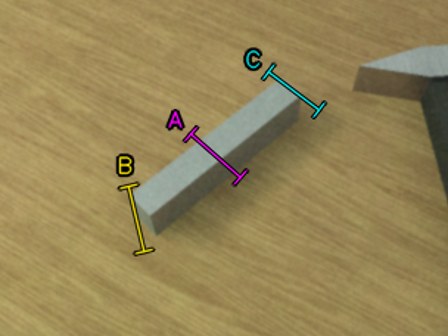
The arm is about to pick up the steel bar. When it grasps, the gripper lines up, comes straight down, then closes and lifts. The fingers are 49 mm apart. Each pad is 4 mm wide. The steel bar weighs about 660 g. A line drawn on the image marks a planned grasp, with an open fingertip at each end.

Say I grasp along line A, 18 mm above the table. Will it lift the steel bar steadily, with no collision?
Yes.
